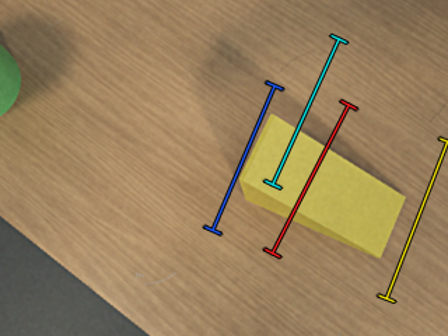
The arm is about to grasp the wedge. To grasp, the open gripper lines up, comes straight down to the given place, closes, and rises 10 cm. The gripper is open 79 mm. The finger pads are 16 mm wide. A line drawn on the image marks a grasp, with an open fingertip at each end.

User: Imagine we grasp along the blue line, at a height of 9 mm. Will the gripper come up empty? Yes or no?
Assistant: Yes
